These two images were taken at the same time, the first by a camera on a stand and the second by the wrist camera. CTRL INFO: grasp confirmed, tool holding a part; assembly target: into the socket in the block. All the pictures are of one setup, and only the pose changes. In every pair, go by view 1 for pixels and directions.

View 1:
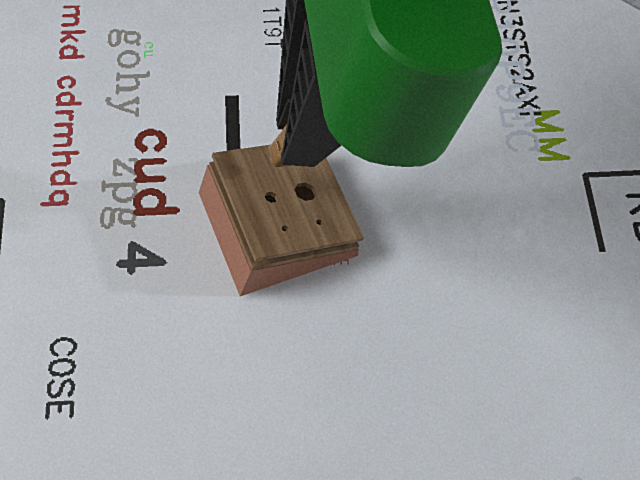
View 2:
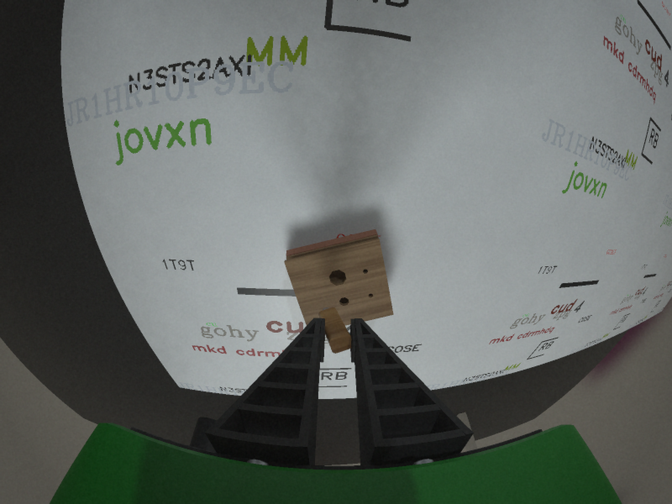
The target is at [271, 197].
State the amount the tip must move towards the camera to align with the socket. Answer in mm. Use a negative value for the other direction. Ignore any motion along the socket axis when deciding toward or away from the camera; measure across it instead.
8.7

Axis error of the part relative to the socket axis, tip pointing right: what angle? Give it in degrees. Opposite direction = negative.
-9

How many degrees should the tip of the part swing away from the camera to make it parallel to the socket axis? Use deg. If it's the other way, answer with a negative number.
-11

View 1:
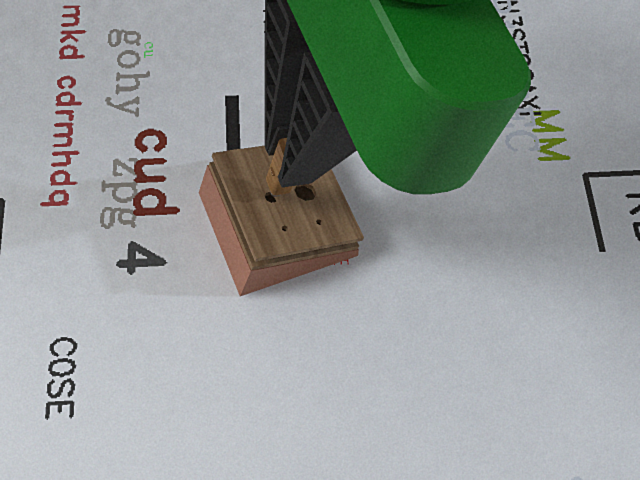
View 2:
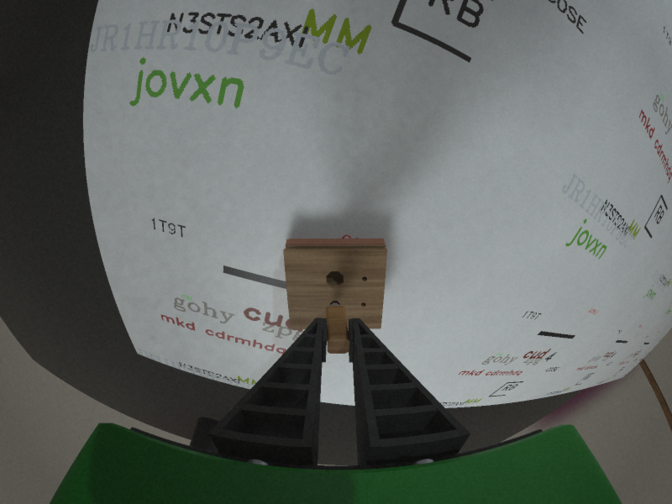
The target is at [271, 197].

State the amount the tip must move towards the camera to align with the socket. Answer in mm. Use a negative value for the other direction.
0.8

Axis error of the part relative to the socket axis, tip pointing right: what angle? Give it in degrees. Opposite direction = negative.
1

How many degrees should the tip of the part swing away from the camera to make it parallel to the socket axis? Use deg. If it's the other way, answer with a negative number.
-5

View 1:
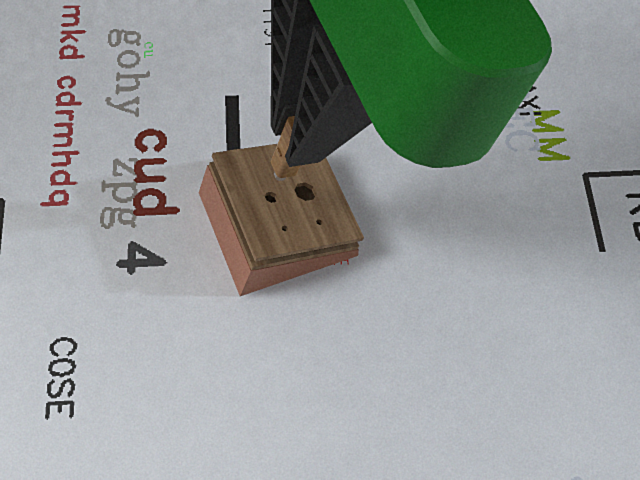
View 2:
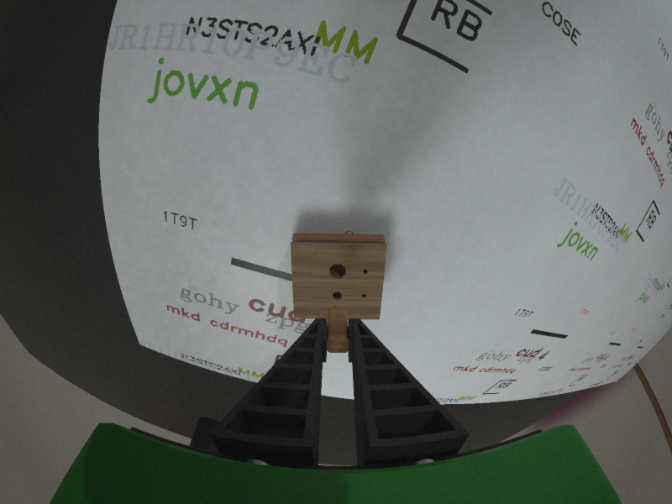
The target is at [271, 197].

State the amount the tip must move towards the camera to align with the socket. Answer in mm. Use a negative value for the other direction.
0.0

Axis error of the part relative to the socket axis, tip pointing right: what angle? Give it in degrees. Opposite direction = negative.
0

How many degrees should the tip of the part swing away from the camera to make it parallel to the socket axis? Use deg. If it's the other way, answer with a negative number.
0

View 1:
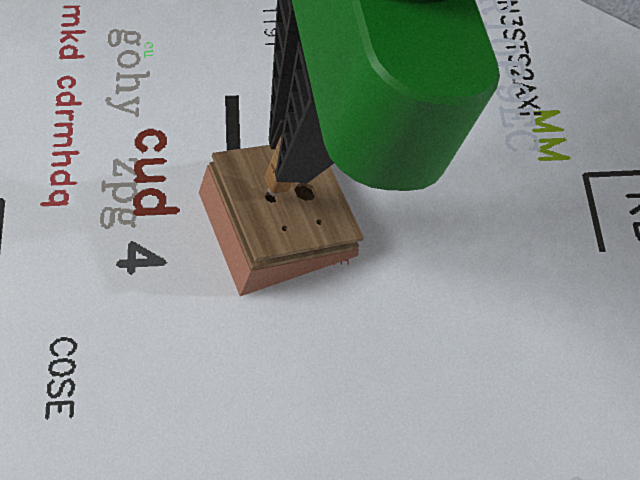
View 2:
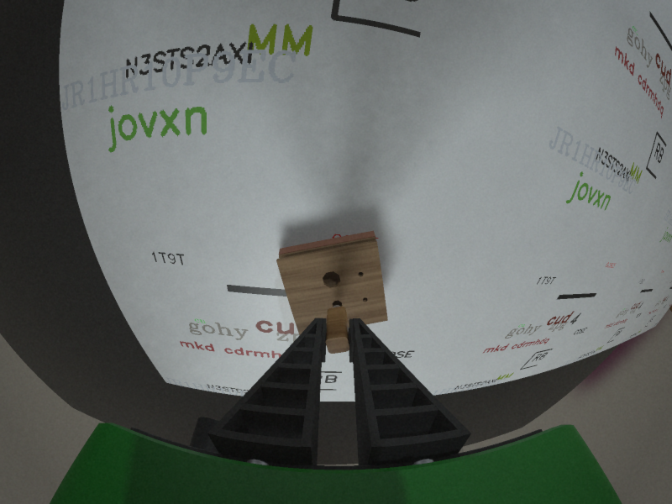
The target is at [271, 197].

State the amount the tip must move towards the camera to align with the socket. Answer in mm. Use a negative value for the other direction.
0.0

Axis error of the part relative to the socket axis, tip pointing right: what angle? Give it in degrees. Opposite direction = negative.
0

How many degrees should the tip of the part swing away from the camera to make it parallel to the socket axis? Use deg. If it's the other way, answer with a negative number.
0

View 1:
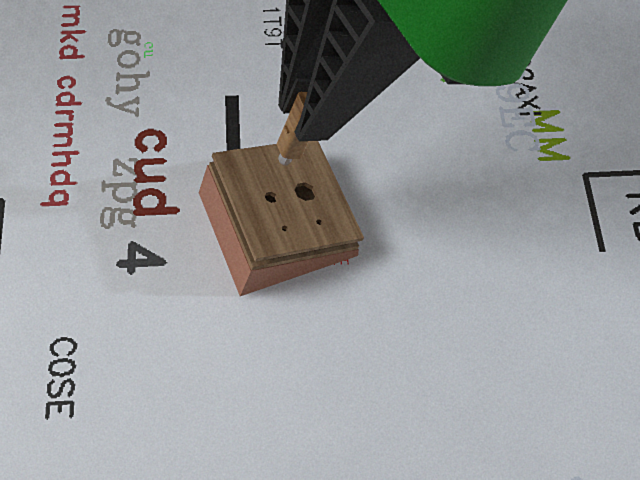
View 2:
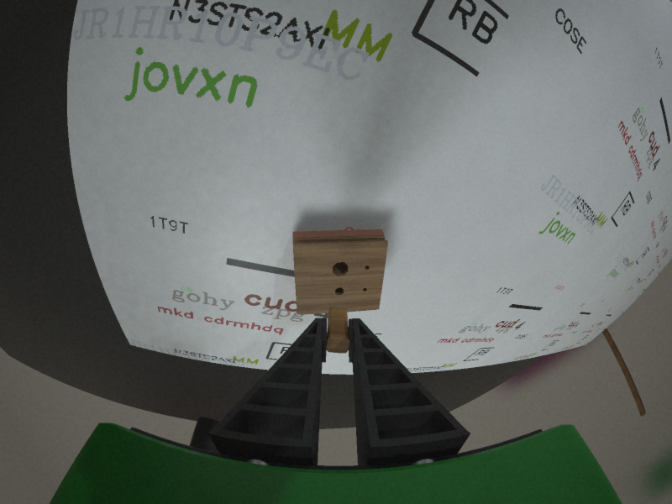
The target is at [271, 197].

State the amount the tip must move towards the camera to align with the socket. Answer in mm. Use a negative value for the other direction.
4.0

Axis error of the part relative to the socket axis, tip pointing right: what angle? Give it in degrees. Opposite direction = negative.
-1

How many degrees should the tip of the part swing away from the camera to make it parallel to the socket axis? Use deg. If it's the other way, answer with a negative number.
11
